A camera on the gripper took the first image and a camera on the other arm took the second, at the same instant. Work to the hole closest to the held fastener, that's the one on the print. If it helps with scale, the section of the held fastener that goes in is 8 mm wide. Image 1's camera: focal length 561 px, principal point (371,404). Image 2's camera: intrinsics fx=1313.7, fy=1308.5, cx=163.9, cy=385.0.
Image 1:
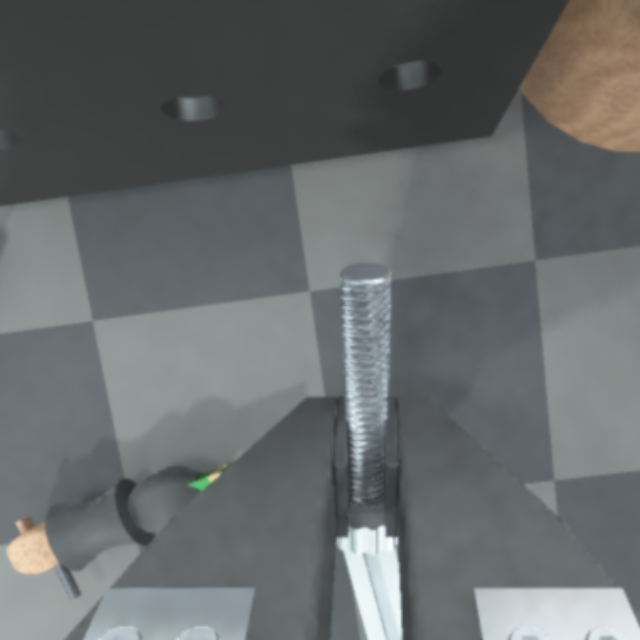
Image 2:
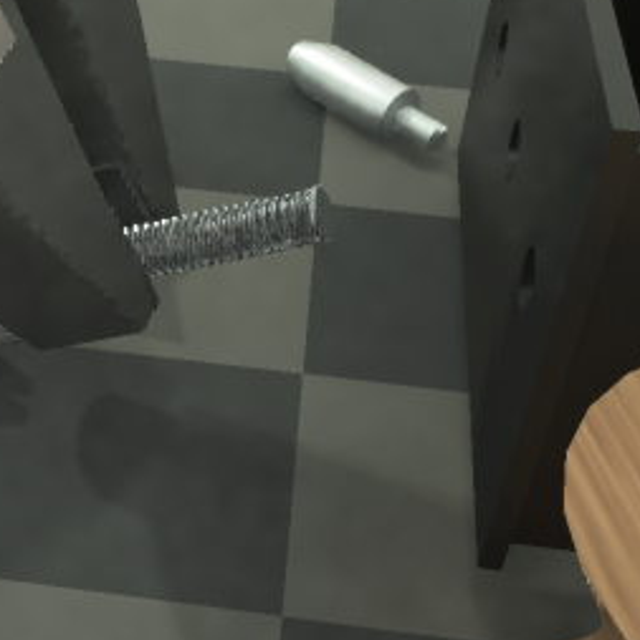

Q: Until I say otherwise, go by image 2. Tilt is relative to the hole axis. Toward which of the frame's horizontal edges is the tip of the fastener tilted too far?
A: Toward the top edge
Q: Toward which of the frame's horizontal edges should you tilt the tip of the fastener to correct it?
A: Toward the bottom edge
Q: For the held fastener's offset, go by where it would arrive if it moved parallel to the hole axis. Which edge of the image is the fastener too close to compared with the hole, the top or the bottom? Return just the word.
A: top
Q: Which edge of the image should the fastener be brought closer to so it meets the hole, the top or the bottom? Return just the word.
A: bottom
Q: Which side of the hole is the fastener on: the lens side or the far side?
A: the far side
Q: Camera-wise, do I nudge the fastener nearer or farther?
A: nearer
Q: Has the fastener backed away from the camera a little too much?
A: Yes
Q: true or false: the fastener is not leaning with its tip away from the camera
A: true
